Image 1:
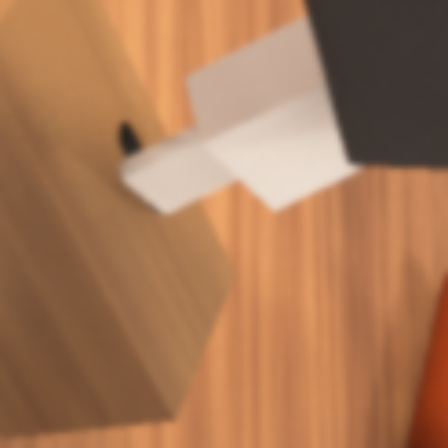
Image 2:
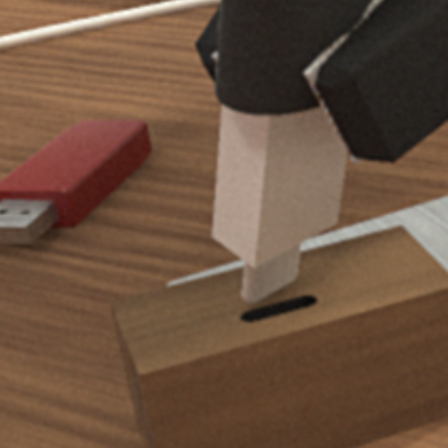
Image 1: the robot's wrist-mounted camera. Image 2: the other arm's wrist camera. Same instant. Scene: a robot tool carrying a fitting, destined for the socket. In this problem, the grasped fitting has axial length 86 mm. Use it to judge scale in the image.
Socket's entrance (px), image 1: (142, 167)
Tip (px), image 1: (143, 189)
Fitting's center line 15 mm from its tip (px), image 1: (267, 127)
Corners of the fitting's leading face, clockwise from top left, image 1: (117, 161), (163, 198), (167, 216), (121, 179)
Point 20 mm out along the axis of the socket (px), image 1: (311, 139)
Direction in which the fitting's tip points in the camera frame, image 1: [-0.88, 0.43, 0.20]
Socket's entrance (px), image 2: (279, 308)
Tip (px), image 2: (269, 286)
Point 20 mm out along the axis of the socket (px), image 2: (258, 180)
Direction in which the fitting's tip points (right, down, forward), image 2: [-0.17, 0.79, 0.59]
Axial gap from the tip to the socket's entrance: 2 mm
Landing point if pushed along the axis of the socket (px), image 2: (271, 296)
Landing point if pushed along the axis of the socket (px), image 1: (129, 191)
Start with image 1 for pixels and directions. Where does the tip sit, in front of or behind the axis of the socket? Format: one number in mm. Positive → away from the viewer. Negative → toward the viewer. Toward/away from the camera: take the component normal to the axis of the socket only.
-3
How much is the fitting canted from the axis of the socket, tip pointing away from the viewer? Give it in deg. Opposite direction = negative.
-9
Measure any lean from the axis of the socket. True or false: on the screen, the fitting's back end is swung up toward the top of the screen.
True
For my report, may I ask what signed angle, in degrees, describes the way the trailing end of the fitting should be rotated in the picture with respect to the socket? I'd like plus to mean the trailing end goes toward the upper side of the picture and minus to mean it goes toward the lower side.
-16°
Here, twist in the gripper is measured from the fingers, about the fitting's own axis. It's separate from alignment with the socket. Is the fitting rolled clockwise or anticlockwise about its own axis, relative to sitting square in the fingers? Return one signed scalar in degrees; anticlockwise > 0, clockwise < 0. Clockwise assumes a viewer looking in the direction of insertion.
0
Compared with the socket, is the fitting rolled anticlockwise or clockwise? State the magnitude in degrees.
27° anticlockwise
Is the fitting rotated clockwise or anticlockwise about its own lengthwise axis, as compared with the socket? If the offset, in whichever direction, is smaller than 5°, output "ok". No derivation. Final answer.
Anticlockwise
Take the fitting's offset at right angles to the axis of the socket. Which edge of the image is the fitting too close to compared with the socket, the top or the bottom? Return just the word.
bottom
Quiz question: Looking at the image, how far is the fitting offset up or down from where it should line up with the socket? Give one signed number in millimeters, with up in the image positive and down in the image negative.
-2 mm
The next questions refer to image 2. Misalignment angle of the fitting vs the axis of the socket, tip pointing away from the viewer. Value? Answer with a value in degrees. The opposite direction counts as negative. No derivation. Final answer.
+15
